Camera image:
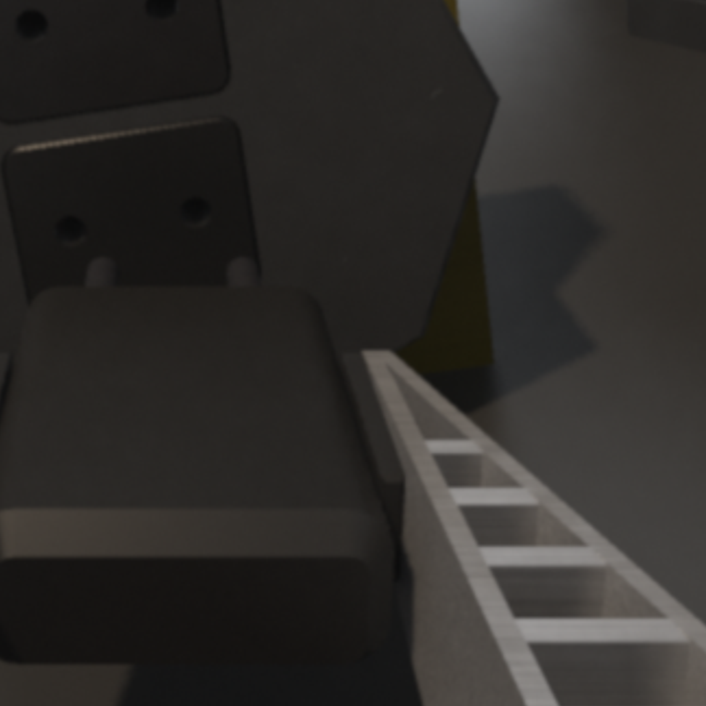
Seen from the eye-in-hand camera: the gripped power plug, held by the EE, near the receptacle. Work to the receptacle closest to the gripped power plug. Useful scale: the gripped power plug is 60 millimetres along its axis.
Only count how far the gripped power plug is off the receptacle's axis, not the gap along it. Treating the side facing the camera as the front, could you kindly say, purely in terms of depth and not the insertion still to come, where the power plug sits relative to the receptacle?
Behind it

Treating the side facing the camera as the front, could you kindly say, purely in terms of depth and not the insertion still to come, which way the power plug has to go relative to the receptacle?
Toward the front

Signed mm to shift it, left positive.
5.9 mm

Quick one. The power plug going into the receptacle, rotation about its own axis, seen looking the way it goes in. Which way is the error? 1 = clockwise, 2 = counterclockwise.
1
